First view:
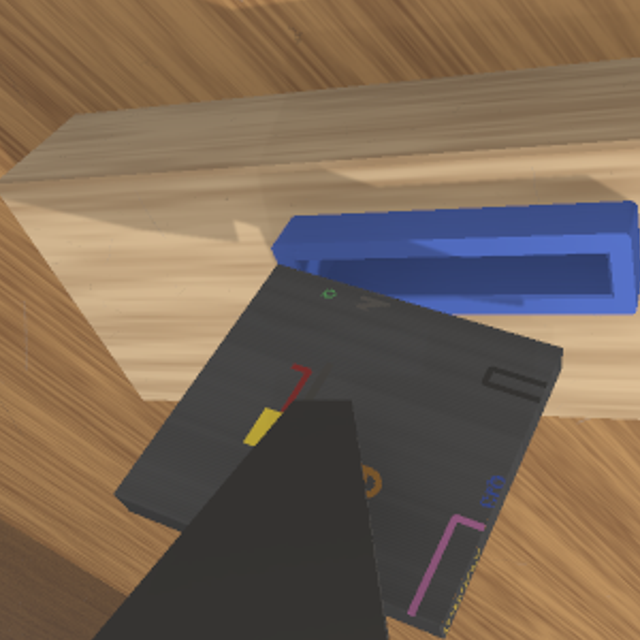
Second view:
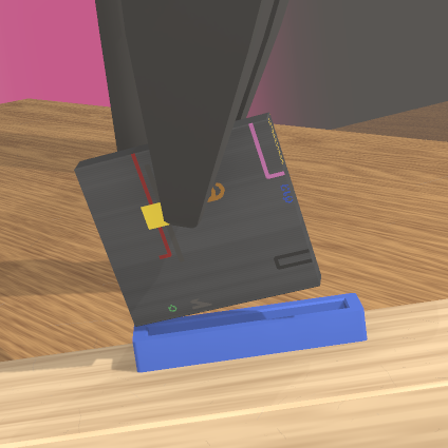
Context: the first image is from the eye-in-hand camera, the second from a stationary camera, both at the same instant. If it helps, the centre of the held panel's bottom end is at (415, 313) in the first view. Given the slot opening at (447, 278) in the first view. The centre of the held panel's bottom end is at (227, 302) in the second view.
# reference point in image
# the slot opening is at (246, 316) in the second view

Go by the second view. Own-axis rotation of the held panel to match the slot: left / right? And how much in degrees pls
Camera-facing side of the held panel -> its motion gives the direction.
Right, 12 deg
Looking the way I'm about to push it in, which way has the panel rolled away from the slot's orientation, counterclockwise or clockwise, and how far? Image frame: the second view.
Clockwise, 12°.
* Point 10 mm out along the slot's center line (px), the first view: (427, 323)
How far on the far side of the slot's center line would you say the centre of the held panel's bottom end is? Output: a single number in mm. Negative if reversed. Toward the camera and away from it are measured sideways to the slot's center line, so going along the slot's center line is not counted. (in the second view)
-2.5
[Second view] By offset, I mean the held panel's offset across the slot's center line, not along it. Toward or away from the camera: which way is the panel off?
Toward the camera
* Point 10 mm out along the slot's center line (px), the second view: (241, 276)
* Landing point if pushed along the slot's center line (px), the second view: (230, 322)
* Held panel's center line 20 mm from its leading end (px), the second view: (200, 225)
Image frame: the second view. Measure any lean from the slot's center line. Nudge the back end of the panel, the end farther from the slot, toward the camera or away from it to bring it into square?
Away from it
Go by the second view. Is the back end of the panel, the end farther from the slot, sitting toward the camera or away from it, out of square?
Toward the camera
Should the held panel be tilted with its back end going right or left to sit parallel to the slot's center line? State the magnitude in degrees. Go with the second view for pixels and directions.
Right, 11 deg
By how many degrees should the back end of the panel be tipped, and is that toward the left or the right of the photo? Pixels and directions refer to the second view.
11°, toward the right.
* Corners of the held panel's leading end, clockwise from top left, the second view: (139, 317), (321, 276), (320, 286), (135, 327)
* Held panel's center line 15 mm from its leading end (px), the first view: (369, 394)
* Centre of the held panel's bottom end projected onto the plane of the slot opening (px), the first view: (425, 292)
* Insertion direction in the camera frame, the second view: [0.13, 0.97, 0.23]
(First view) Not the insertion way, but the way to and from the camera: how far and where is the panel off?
4.2 mm too far from the camera
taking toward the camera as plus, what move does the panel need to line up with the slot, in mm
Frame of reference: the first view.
+4.2 mm
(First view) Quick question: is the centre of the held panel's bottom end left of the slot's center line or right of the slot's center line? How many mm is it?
Left, 2.1 mm
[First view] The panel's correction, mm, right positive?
2.1 mm
